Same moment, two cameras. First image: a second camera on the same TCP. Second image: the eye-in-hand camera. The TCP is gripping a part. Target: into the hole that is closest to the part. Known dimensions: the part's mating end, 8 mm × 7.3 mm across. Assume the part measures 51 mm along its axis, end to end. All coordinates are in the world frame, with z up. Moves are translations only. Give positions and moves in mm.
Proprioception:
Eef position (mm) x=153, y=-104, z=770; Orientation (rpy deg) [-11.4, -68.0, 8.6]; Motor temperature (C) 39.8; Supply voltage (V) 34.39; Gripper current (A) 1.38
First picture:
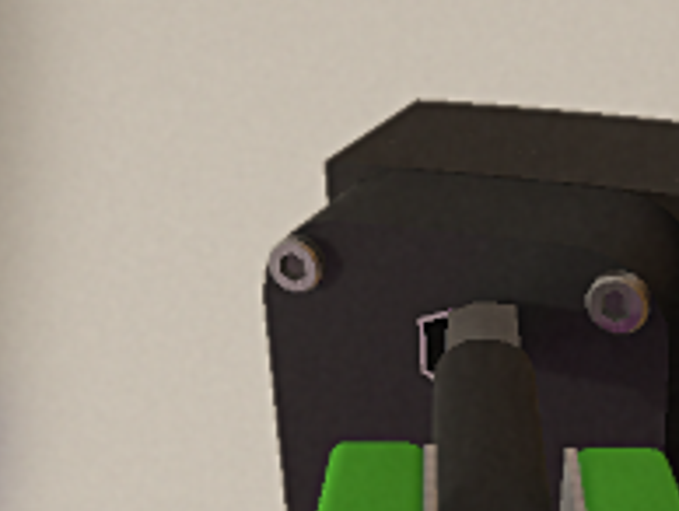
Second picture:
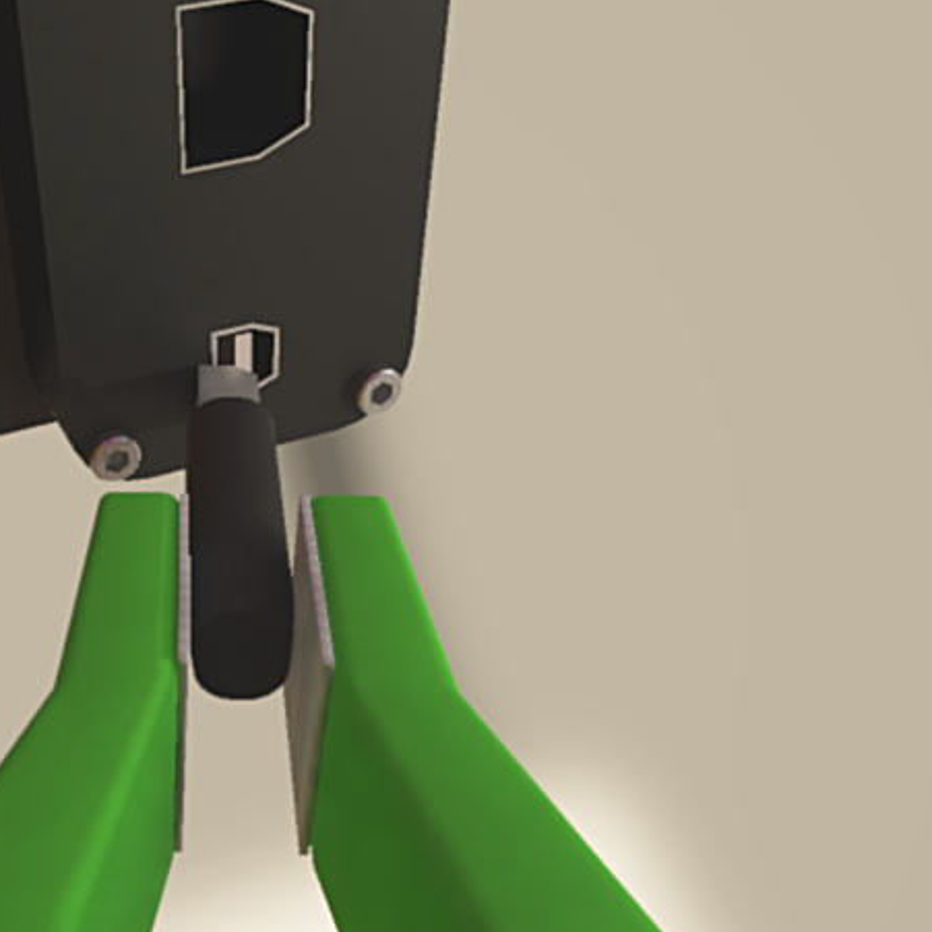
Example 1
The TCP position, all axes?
x=153, y=-104, z=770
